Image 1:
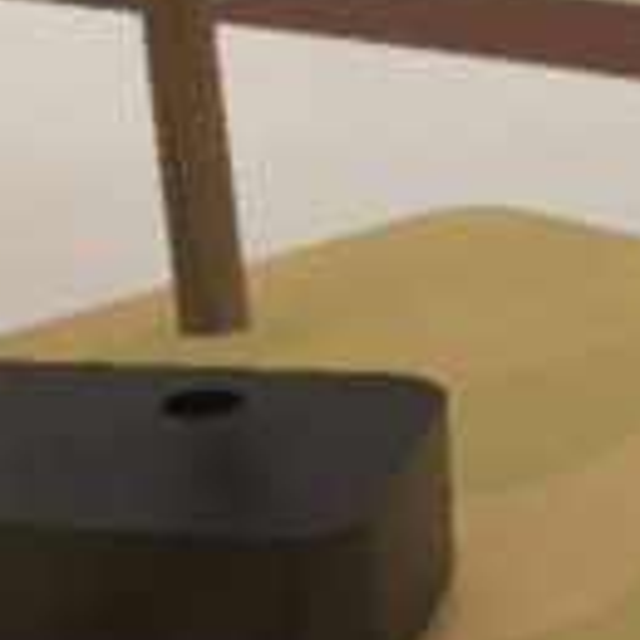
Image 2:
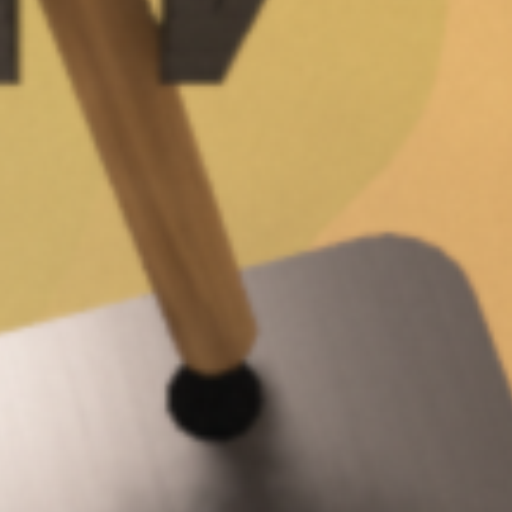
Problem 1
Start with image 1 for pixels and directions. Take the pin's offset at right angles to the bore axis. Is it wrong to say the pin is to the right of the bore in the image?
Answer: No

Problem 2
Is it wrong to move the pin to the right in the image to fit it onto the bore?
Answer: Yes

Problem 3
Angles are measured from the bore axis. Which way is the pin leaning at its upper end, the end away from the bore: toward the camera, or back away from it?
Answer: Back away from it

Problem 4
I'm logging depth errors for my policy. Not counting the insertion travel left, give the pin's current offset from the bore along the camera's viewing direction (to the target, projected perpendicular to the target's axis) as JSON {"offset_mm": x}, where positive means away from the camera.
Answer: {"offset_mm": 2.2}

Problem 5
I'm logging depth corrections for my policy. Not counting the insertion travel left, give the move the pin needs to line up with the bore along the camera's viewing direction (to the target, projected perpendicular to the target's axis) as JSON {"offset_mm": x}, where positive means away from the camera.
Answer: {"offset_mm": -2.2}

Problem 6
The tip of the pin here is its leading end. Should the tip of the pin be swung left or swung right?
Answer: It should be swung left.

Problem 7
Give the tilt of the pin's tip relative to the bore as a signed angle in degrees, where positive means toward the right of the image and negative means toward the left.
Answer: +3°

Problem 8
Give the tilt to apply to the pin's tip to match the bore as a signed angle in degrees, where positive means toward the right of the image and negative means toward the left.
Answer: -3°
